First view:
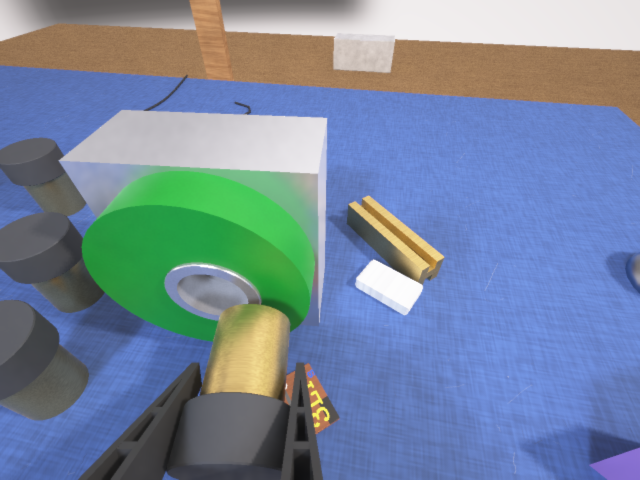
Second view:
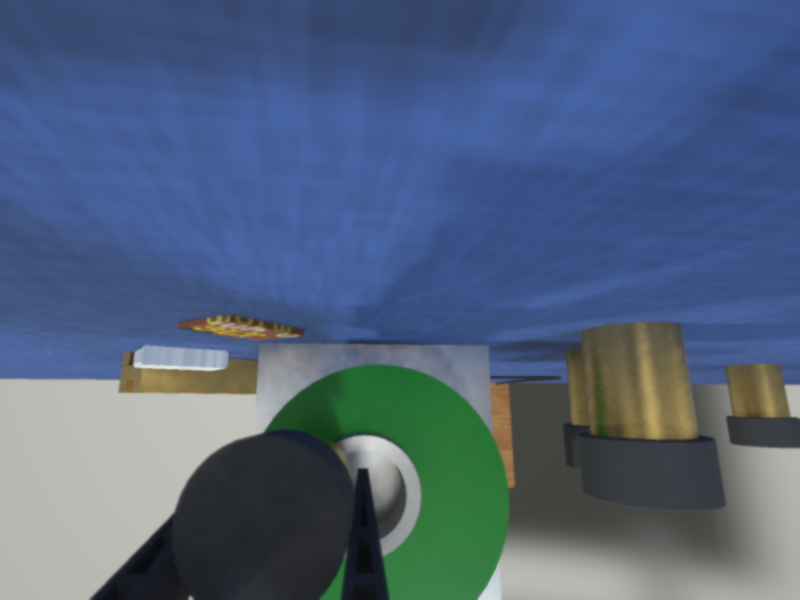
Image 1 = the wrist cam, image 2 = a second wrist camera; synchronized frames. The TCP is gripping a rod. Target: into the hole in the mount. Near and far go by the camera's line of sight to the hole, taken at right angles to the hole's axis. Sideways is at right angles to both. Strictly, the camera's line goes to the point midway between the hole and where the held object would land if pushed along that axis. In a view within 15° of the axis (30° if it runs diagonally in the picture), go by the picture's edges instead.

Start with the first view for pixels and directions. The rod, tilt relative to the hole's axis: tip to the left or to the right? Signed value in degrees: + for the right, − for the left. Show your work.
Tip at (255, 323)
50 mm back along its center line: (232, 460)
If it were straight, that would be at (219, 460)
The difference has a component of 12.6 px to the right
At about 3.09 px/mm, that's 12.6 / 3.09 = 4.1 mm
Its tail end leans asin(4.1 / 50) = 5° that way, so its tip points to the left
So: -5

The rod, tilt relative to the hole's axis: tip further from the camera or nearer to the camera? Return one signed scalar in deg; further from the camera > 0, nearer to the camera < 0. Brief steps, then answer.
If it were straight, the rod would be seen about 62° from end-on
It's seen about 60° from end-on
Its tail end leans 62 - 60 = 2° nearer to the camera, so its tip points further from the camera
So: 2
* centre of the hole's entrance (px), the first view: (213, 296)
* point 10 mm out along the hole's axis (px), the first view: (205, 316)
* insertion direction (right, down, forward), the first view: [0.09, -0.71, 0.70]
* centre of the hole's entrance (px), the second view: (363, 496)
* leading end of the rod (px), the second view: (306, 480)
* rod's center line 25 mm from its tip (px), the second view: (290, 497)
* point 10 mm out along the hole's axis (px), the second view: (364, 502)
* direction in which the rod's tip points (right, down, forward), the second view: [0.00, 0.22, 0.98]
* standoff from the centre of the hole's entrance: 7.7 mm
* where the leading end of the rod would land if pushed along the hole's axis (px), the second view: (308, 476)
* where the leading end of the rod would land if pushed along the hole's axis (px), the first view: (259, 308)

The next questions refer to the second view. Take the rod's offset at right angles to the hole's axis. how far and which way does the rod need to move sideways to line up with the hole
19.7 mm right

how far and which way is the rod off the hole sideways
19.7 mm left

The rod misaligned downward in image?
No

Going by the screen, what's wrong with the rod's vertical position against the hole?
It's high
